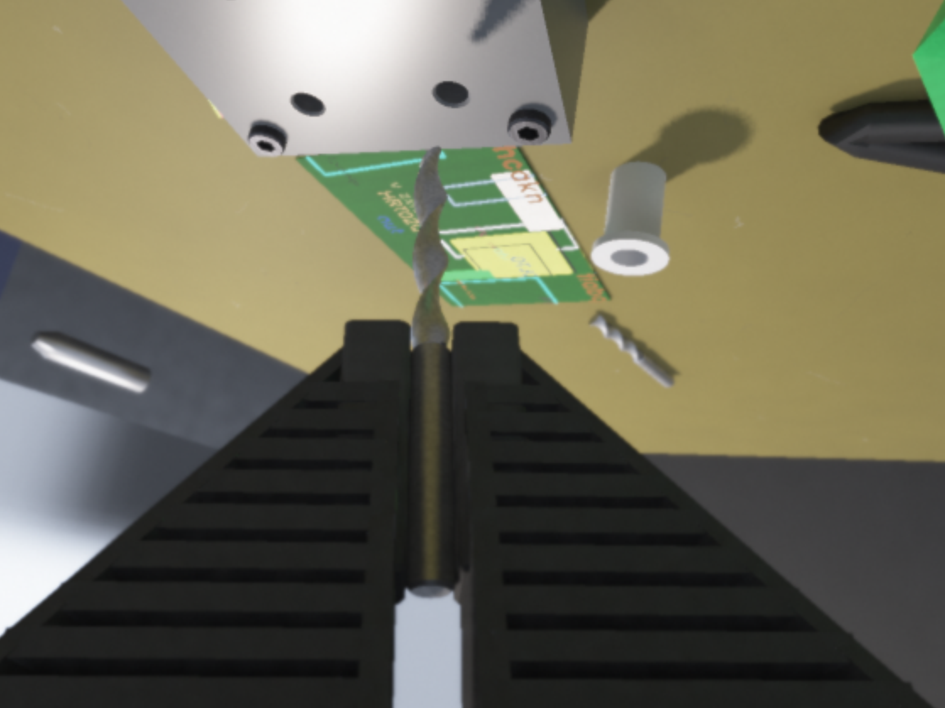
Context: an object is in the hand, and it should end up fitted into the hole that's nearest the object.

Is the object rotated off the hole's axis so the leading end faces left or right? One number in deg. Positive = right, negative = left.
-8
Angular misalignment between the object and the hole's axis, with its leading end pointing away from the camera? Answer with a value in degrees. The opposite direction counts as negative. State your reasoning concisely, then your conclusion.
If it were straight, the object would be seen about 57° from end-on
It's seen about 39° from end-on
Its tail end leans 57 - 39 = 18° closer to the camera, so its leading end points farther from the camera
Answer: 18
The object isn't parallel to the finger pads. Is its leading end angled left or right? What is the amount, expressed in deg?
0°
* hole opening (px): (451, 94)
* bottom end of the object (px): (430, 157)
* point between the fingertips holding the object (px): (430, 347)
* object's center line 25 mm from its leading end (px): (430, 292)
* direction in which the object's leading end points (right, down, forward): [0.00, -0.82, 0.57]
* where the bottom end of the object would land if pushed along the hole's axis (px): (444, 90)
